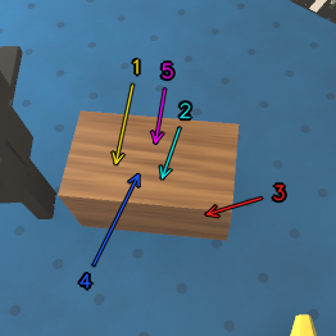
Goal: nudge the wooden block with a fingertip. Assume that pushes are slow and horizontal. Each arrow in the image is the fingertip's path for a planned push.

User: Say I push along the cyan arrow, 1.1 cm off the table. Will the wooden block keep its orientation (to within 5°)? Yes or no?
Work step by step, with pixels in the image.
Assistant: The push goes from (179, 128) to (162, 177).
In the image, it goes mostly down.
The center of mass is at (156, 177). Projected to the push's height, it's at (158, 188).
The push's line passes through the center of mass.
Pushing down, through the center of mass, slides it with almost no turn.
Answer: Yes
